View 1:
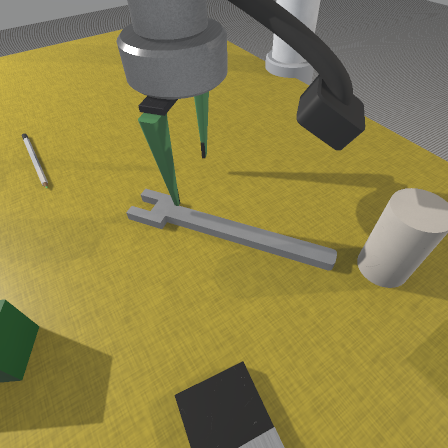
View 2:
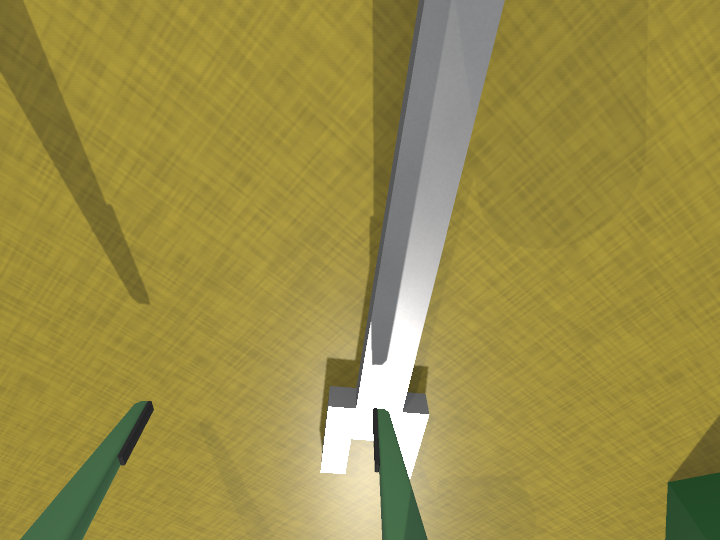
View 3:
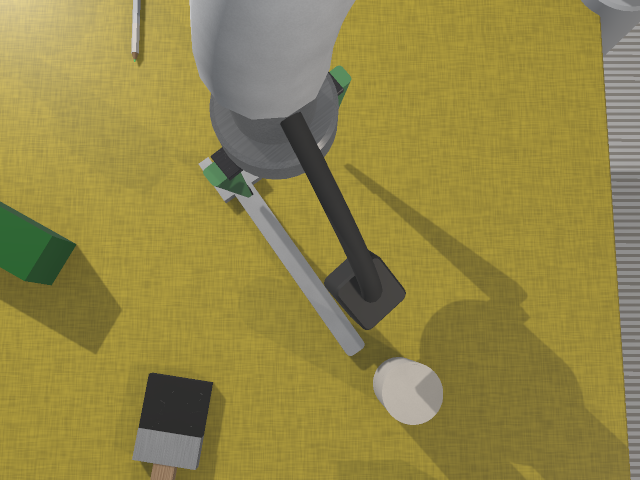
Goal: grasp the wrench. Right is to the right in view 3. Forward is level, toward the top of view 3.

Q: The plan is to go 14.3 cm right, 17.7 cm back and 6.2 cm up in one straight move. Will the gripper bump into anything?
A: Yes
